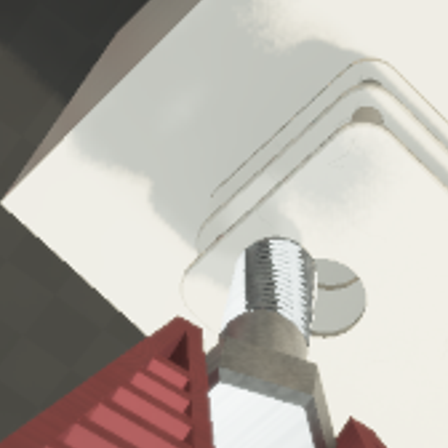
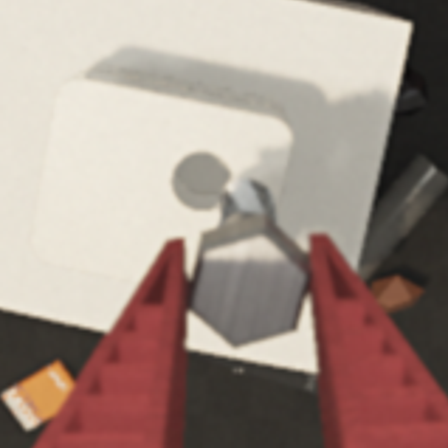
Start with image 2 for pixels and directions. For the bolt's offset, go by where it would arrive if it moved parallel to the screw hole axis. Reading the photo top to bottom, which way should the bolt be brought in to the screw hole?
Toward the top
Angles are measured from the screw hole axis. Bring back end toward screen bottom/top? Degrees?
Toward screen top, 2.3°
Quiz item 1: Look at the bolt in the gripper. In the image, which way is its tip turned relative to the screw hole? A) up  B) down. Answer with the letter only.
A
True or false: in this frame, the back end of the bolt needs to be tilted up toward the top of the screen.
True
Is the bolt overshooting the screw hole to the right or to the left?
right
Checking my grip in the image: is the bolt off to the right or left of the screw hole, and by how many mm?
Right, 9.5 mm
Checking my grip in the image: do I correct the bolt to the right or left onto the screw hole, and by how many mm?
Left, 9.5 mm
